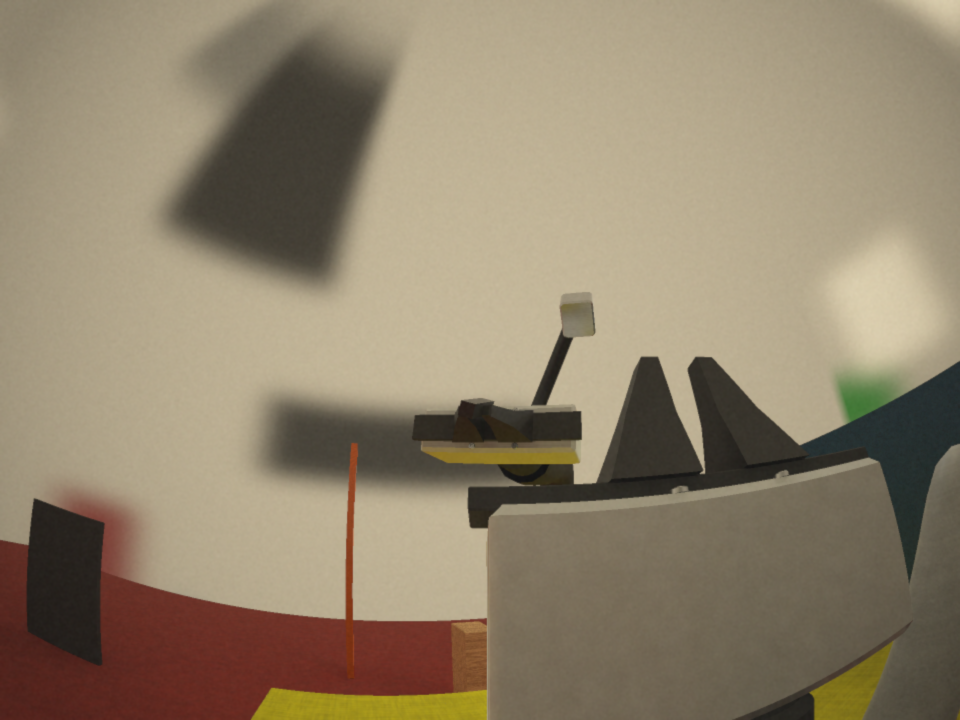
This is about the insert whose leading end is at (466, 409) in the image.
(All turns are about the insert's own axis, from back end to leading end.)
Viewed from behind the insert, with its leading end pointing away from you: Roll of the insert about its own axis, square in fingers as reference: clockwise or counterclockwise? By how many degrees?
counterclockwise, 16 degrees
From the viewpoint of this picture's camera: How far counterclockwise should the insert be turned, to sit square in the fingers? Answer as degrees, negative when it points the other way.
16
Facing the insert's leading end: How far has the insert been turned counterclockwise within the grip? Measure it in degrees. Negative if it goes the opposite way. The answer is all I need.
-16
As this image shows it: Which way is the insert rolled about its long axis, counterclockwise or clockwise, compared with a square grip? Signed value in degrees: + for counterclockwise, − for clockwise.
-16
